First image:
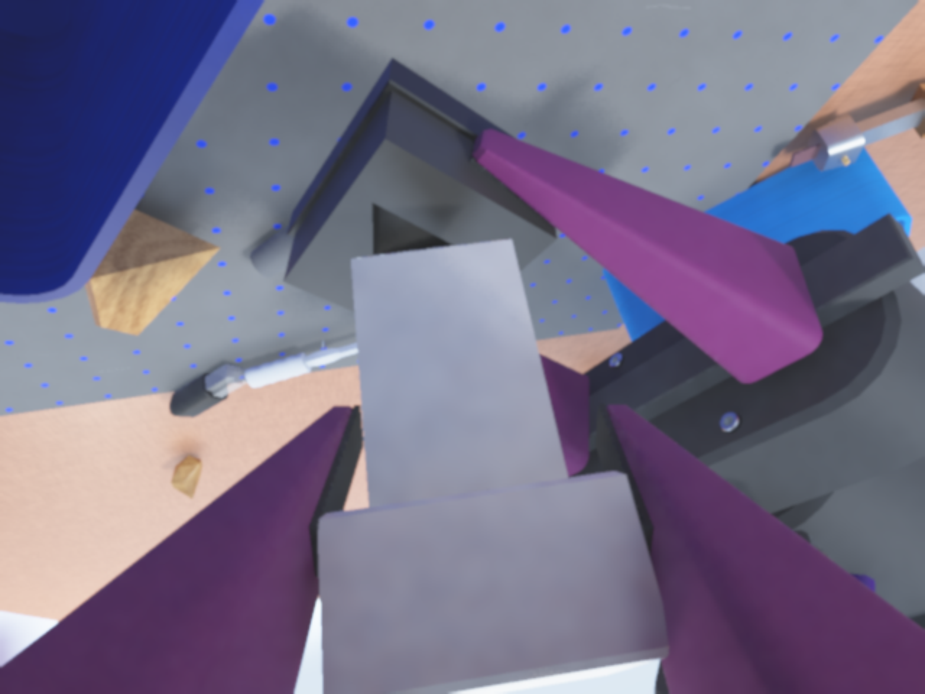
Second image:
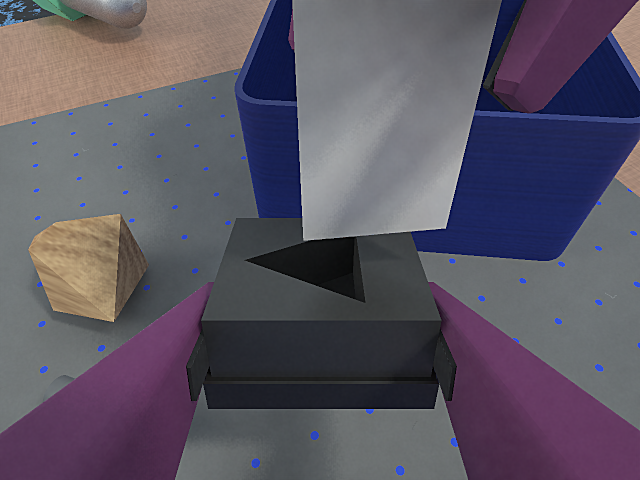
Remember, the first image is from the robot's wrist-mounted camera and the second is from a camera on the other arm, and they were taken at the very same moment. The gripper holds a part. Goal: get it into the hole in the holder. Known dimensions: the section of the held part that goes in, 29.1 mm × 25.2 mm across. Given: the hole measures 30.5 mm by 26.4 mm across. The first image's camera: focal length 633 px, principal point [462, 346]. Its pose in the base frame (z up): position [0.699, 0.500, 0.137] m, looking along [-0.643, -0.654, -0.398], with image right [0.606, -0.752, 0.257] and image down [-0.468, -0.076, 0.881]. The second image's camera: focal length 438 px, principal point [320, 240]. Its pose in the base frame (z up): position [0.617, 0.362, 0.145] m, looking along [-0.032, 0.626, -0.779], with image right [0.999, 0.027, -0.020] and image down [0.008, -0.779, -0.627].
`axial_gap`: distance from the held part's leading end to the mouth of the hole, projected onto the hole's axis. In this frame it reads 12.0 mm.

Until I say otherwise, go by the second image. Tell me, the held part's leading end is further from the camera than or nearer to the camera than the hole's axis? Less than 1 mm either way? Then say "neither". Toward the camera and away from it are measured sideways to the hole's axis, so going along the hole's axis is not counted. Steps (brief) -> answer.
The second image: leading end at [367, 211], hole at [321, 260]
The first image: leading end at [433, 273], hole at [414, 261]
Let g be the gap along the axis, d the offset away from the second image's camera, and s the offset to the right in the second image
s ≈ 9.8 mm
In the second image it looks 10.6 mm out along the axis: 0.83 g + 0.56 d - 0.03 s = 10.6
In the first image it looks 2.1 mm out along the axis: 0.71 g - 0.38 d - 0.59 s = 2.1
Solving: g = 12.0 mm, d = 1.7 mm
So: further
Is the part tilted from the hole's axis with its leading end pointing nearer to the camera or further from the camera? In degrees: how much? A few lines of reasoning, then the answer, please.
If it were straight, the part would be seen about 63° from end-on
It's seen about 52° from end-on
Its back end leans 63 - 52 = 11° nearer to the camera, so its leading end points further from the camera
So: 11° further
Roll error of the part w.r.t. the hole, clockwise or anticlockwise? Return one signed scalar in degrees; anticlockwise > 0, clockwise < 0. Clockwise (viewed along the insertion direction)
+37
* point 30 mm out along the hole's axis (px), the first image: [405, 377]
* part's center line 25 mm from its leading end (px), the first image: [451, 390]
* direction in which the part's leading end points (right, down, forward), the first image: [-0.14, -0.86, 0.50]
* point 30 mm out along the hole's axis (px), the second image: [321, 130]
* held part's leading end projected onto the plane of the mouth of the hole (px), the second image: [364, 257]
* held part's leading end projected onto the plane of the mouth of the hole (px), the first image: [436, 230]
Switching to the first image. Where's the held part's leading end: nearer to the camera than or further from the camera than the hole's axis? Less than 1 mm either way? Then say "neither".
nearer
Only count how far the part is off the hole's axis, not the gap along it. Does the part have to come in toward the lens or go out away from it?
out
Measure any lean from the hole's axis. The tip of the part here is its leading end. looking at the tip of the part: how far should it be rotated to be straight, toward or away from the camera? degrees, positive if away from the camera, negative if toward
+6°
